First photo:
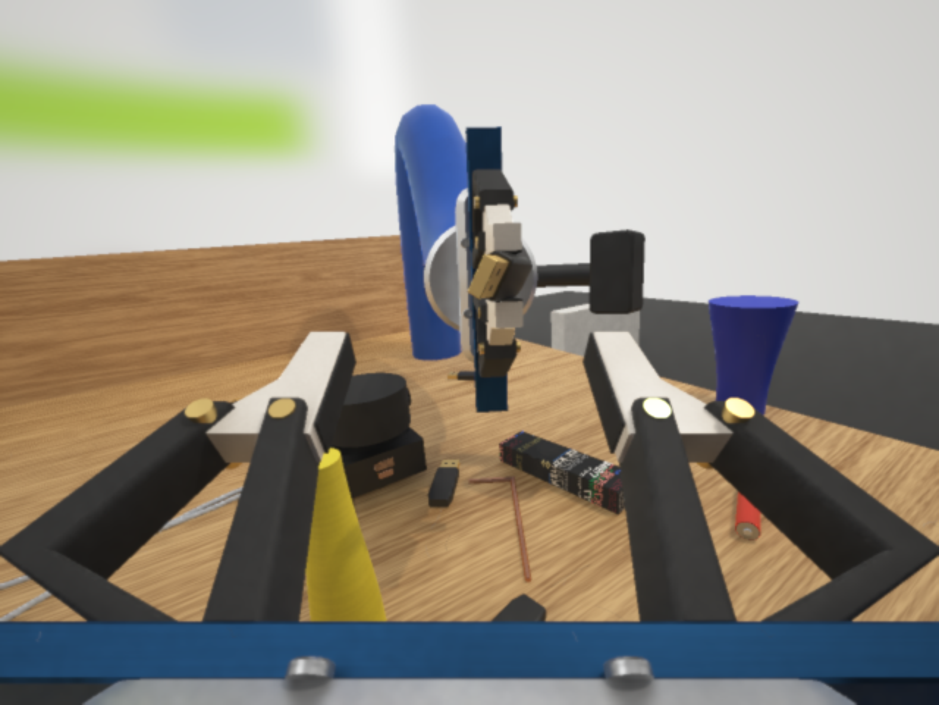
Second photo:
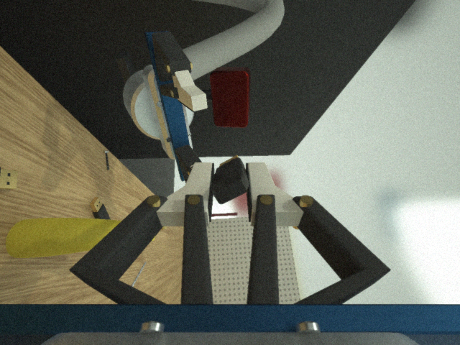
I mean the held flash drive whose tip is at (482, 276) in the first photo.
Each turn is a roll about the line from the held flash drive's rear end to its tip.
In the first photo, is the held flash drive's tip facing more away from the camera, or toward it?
toward
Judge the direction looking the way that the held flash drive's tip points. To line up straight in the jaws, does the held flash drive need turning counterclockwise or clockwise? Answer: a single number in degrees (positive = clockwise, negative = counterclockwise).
28.7
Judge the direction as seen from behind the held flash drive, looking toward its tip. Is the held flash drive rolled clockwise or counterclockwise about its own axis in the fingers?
counterclockwise
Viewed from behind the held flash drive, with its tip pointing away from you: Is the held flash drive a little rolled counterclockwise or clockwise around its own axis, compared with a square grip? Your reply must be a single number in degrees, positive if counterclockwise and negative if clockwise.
28.7
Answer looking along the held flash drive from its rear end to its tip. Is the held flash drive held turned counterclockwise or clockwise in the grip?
counterclockwise
